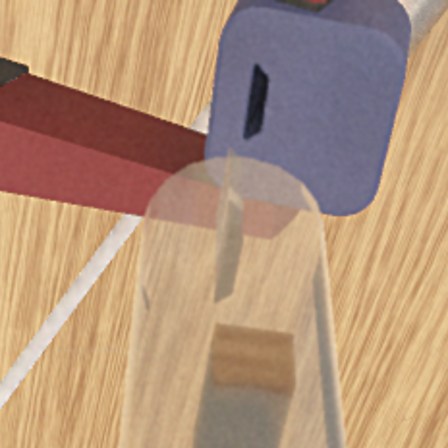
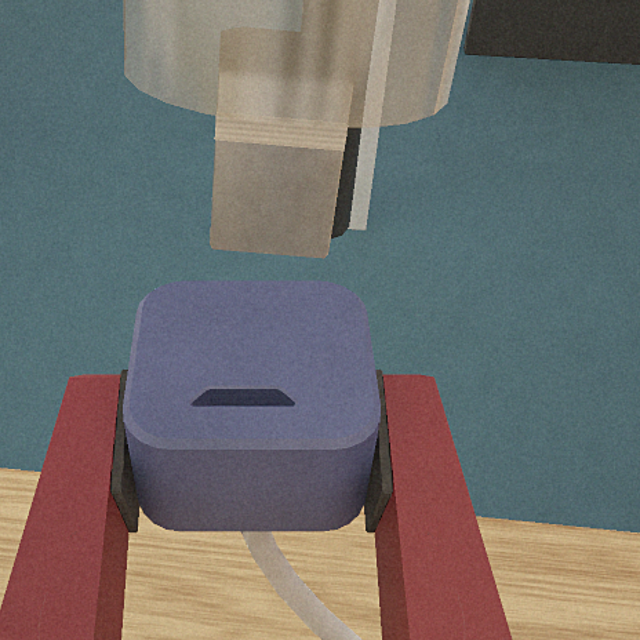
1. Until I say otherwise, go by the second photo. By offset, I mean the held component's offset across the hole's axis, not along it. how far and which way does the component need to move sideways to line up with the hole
2.4 mm left

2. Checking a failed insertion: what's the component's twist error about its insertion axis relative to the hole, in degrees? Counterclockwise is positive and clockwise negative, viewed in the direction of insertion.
-2°

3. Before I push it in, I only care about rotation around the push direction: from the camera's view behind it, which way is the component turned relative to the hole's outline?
Clockwise

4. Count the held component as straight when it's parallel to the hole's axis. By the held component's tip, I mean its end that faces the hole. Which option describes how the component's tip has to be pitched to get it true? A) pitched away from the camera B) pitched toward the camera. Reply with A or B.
A

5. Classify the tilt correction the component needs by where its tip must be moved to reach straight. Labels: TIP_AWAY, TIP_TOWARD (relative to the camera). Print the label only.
TIP_AWAY

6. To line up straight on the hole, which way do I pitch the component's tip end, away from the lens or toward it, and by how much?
Away from the lens, 10°

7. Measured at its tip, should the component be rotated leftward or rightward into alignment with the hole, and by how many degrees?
Rightward, 4°

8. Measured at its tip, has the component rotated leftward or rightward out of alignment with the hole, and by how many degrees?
Leftward, 4°

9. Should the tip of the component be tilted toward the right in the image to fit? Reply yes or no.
yes
